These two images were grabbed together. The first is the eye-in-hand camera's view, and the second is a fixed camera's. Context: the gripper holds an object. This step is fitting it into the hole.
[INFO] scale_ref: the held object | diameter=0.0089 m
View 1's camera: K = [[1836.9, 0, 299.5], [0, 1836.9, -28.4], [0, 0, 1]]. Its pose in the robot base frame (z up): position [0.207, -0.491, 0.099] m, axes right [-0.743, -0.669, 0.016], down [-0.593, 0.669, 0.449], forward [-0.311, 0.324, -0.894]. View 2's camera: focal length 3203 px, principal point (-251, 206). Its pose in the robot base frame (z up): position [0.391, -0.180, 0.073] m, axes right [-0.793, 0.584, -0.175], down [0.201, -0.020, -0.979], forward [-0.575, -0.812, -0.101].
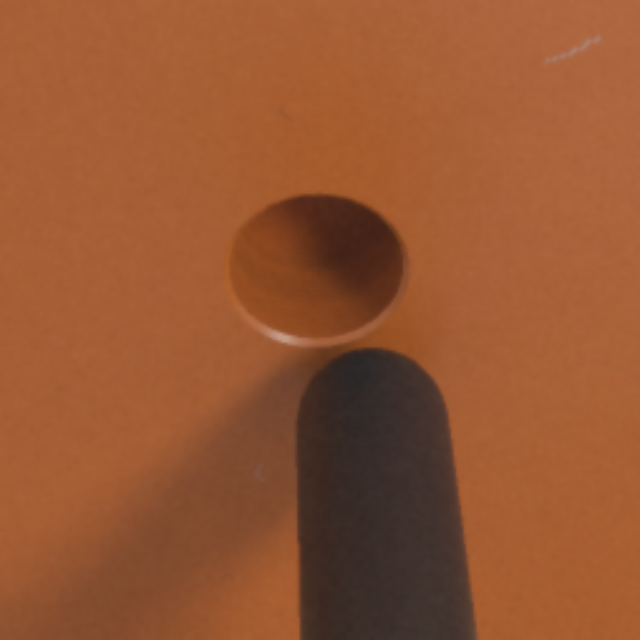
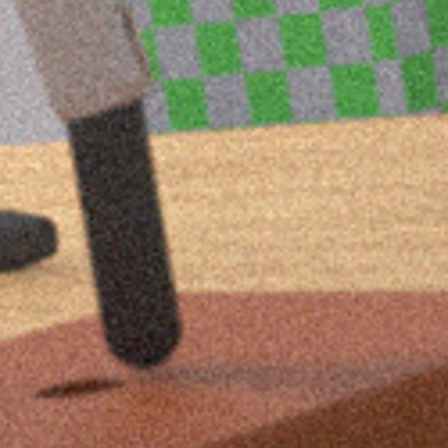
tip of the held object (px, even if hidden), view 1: (369, 377)
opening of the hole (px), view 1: (316, 271)
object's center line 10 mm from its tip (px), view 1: (377, 493)
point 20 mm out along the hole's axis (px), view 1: (326, 515)
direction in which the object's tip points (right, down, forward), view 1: [-0.01, -0.44, 0.90]
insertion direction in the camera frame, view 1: [-0.02, -0.45, 0.89]
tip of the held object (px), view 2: (149, 367)
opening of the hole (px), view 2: (81, 387)
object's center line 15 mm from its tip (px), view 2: (125, 236)
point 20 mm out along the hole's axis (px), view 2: (51, 210)
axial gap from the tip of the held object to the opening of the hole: 0.6 mm
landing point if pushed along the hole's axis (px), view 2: (149, 372)
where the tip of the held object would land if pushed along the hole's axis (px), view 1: (368, 371)

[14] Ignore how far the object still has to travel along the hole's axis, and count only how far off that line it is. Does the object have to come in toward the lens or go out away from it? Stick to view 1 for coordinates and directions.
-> in

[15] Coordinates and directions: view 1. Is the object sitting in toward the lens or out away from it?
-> out

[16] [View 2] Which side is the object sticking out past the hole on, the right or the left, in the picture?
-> right

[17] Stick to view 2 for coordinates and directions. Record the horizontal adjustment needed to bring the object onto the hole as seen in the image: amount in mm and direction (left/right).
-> 7.7 mm left
